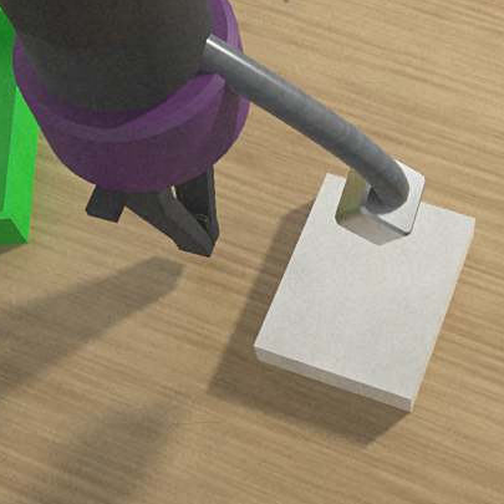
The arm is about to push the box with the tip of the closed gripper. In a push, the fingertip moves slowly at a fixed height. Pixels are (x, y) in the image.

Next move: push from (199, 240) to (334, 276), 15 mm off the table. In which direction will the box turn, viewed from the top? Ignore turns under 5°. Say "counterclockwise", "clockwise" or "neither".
neither
